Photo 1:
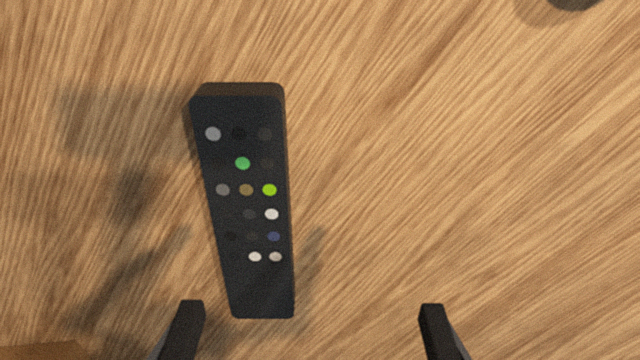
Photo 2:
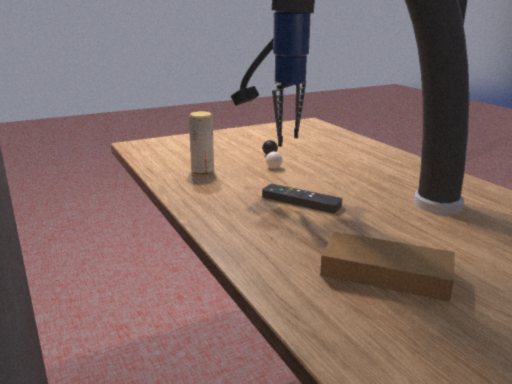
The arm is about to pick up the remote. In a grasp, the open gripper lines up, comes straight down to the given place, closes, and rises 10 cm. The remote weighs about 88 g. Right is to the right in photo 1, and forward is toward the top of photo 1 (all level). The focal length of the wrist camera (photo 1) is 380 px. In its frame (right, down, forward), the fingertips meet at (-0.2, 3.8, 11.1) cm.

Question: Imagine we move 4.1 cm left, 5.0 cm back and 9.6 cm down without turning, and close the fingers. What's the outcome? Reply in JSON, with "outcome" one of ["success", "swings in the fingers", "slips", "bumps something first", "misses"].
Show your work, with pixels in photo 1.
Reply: Open fingertips: (190, 222) and (298, 224)
Their height above the table: 0.9 cm
Way in: clear.
The fingers overlap it by 0.8 cm from their tips.
Width at the pads: 4.1 cm
Once gripped, the pads press on it head-on.
Weight: about 88 g
Center of mass: (253, 220), 0.2 cm horizontally from the middle of where it's gripped
The pads can hold that.
Answer: {"outcome": "success"}

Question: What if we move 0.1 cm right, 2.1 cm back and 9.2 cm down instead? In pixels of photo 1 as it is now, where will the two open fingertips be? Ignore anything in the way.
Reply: (257, 185) and (376, 187)

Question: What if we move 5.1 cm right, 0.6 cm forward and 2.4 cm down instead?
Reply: (373, 235) and (558, 239)

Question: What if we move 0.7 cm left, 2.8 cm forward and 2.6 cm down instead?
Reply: (188, 176) and (392, 179)
